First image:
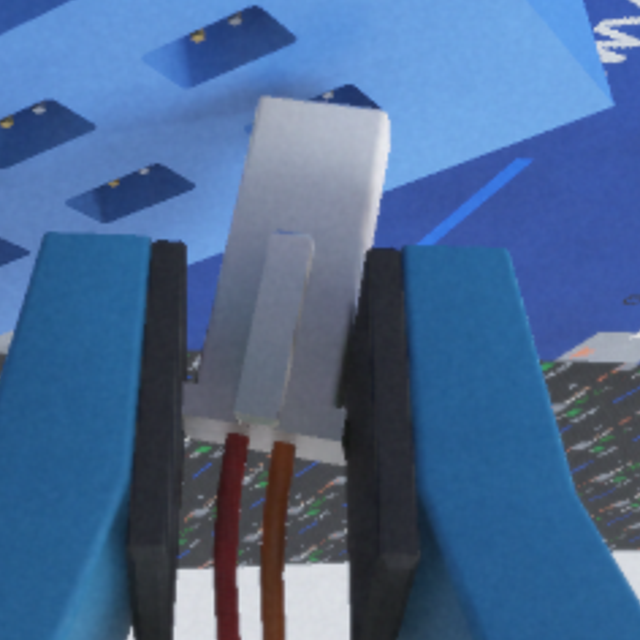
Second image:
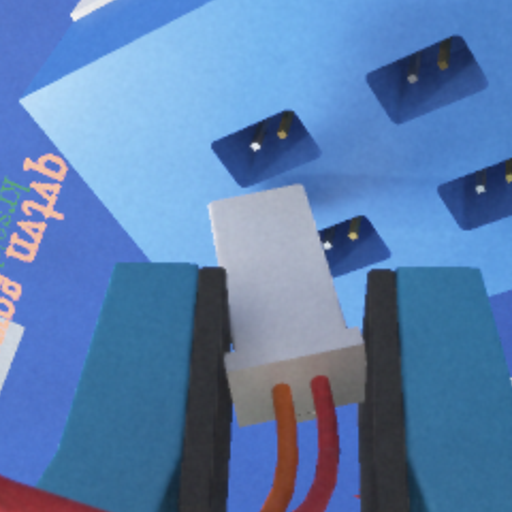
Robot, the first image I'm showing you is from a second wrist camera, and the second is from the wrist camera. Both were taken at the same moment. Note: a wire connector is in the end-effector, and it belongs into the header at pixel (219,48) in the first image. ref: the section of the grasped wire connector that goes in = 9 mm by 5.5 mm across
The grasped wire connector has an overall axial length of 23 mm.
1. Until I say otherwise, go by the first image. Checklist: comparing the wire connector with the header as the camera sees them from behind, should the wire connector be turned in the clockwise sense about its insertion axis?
No
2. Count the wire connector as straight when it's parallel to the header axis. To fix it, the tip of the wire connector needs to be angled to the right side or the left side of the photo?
It needs to be angled to the left side.
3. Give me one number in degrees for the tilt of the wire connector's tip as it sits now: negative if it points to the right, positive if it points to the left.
-19°
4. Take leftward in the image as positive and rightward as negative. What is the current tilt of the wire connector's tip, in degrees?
-19°
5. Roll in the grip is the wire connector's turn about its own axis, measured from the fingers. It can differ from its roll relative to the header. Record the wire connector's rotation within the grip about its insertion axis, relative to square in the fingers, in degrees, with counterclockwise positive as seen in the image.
+8°
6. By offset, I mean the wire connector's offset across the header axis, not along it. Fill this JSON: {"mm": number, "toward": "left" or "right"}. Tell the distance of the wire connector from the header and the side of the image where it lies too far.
{"mm": 6.4, "toward": "right"}
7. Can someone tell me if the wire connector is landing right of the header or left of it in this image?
It's landing right of it.
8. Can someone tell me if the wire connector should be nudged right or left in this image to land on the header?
It should be nudged left.
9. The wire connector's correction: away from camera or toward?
Toward the camera.
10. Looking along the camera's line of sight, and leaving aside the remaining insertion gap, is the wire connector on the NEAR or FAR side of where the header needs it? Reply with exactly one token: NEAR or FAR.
FAR
